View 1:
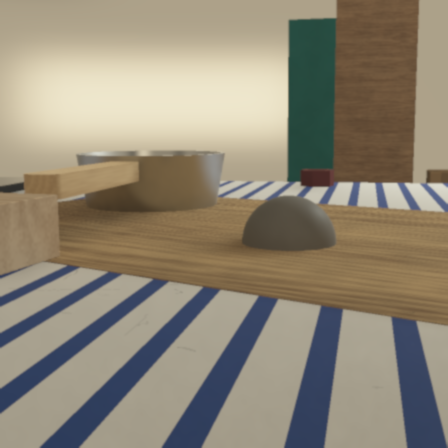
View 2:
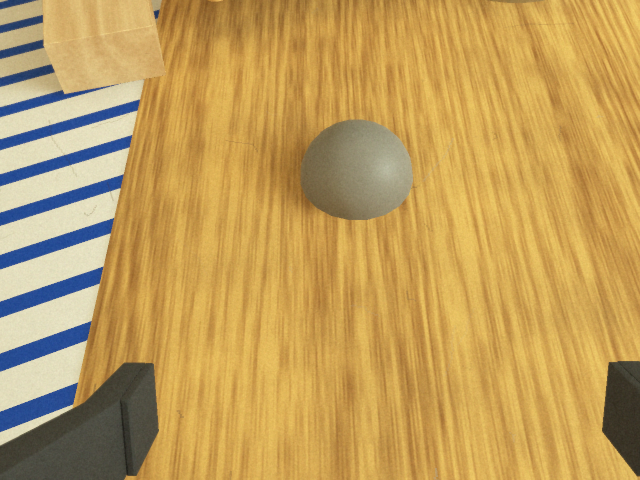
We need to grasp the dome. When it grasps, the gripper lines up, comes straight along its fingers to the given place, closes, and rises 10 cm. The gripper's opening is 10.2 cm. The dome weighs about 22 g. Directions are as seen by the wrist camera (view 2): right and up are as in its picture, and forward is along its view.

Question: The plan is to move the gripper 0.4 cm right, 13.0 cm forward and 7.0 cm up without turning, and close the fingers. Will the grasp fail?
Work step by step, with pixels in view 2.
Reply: Open fingertips: (242, 160) and (480, 158)
Their height above the table: 2.0 cm
Way in: clear.
The fingers overlap it by 0.6 cm from their tips.
They meet a corner or a slope.
That's too steep for friction to hold.
Answer: Yes

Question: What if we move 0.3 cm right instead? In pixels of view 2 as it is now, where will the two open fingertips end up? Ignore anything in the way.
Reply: (168, 397) and (615, 396)

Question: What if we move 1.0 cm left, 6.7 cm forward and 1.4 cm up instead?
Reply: (176, 306) and (485, 305)

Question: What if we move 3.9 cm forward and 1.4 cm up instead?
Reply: (190, 316) and (545, 314)

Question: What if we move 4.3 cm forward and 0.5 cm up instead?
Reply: (193, 344) and (539, 342)
